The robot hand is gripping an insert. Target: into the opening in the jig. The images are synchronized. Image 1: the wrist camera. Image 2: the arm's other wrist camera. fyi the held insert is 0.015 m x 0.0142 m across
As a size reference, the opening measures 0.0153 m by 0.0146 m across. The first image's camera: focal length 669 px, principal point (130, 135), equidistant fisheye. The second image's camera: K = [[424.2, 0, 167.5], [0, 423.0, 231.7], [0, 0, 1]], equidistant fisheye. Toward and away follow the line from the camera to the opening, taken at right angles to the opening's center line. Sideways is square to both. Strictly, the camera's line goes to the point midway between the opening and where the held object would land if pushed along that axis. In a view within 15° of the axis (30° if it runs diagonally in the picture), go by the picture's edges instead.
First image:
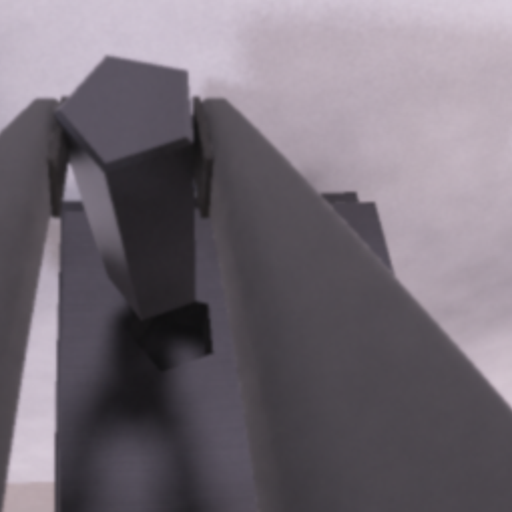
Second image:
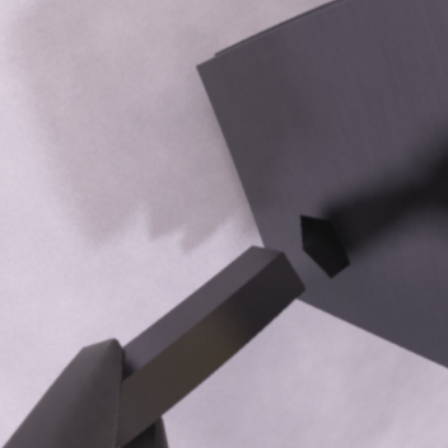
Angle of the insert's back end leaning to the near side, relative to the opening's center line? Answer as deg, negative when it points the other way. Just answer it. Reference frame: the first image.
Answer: 7
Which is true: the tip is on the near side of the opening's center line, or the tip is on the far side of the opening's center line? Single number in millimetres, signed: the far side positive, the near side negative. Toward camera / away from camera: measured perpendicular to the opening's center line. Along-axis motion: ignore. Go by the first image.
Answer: 5.5
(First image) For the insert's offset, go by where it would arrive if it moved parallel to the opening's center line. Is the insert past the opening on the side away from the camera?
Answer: Yes
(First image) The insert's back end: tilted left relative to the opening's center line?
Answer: Yes
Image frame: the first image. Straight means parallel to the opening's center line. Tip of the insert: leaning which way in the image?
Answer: Right
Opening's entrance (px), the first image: (173, 329)
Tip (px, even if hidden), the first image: (156, 277)
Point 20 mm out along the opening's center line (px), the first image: (181, 275)
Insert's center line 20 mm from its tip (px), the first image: (147, 225)
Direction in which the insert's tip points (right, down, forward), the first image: [0.09, 0.54, 0.83]
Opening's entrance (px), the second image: (322, 245)
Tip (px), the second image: (279, 271)
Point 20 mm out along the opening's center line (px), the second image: (244, 296)
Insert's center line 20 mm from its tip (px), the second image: (208, 331)
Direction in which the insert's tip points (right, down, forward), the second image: [0.77, -0.55, 0.33]
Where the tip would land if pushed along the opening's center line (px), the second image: (307, 252)
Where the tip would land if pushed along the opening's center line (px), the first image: (154, 299)
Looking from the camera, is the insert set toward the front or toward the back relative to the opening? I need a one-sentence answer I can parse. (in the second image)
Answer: It is set toward the back.
